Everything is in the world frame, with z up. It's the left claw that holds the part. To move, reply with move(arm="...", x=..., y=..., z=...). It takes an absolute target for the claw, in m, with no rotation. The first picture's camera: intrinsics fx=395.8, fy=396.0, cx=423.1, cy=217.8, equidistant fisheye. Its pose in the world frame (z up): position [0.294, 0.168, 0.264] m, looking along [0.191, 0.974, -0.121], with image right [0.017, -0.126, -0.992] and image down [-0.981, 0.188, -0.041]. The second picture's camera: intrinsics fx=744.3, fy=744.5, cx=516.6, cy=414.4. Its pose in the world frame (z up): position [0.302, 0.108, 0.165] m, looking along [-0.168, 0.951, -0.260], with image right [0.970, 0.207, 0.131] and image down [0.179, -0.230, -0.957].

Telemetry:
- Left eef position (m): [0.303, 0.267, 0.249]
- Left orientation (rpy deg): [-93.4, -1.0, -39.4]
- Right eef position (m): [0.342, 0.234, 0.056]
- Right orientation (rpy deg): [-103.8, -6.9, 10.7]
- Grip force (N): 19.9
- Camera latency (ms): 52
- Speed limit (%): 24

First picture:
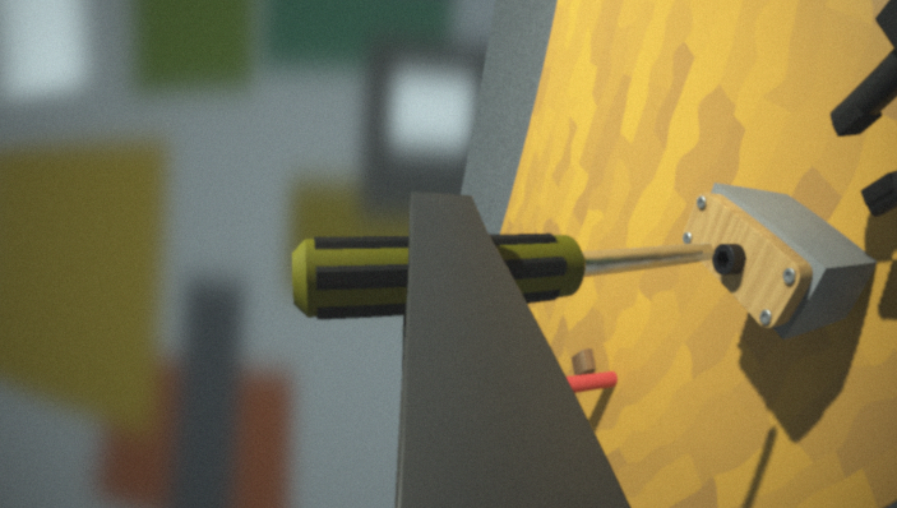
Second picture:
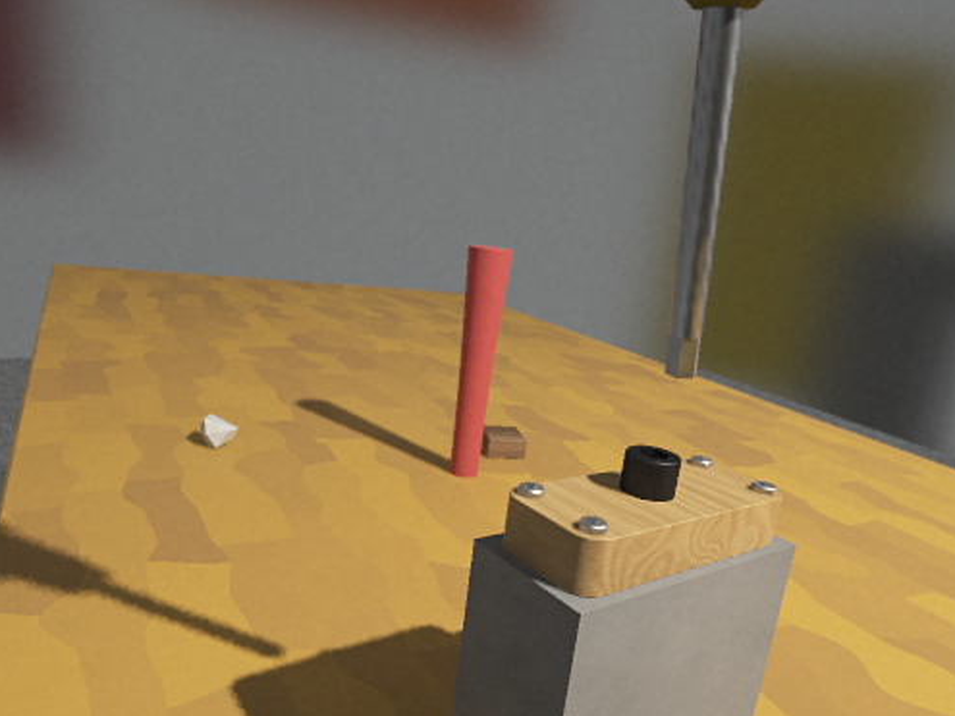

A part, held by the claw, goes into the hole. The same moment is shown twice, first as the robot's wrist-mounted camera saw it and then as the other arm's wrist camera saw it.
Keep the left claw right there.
move(arm="left", x=0.303, y=0.267, z=0.249)
